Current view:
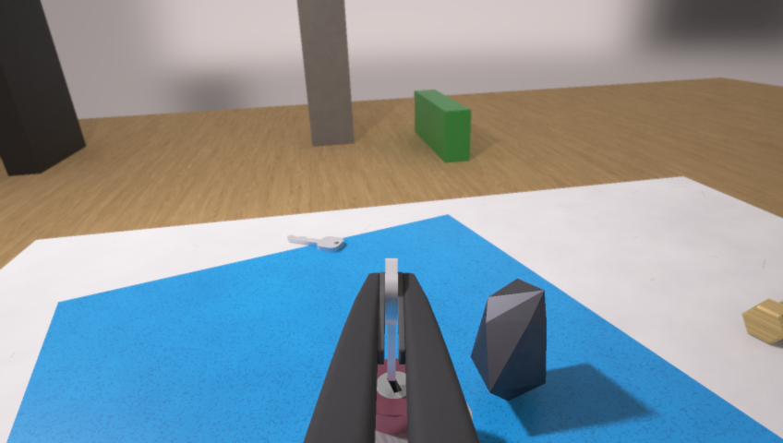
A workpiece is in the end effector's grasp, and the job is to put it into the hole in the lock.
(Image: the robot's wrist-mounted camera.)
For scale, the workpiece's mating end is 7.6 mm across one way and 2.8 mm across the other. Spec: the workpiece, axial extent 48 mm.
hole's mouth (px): [394, 384]
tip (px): [391, 378]
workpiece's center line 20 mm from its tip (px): [391, 336]
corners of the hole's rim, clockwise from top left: [386, 378], [394, 376], [402, 390], [394, 393]
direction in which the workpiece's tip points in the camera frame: [0.00, 0.87, 0.49]
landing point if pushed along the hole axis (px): [391, 385]
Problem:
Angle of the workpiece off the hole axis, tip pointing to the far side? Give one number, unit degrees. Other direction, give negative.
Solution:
+4.7
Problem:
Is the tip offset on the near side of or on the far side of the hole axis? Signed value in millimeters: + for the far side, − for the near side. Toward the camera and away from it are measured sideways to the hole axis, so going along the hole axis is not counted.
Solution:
-0.4
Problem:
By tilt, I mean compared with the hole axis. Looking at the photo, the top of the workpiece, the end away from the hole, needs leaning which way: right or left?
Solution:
left
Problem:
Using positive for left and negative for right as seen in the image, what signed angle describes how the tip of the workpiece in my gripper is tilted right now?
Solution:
1.8°
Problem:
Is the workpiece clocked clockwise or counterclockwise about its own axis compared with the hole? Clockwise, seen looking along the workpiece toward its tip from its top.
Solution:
clockwise
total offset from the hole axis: 1.0 mm
